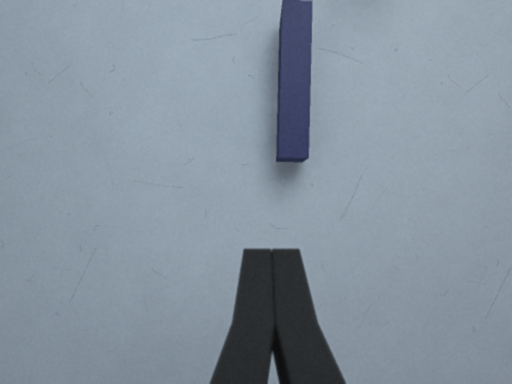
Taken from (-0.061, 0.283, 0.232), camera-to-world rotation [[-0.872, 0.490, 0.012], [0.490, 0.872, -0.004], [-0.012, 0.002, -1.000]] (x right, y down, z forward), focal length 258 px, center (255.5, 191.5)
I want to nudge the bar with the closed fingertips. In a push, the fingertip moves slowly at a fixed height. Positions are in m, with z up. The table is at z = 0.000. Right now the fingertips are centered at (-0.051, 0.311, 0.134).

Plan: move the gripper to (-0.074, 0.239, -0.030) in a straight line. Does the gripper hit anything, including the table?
Yes.
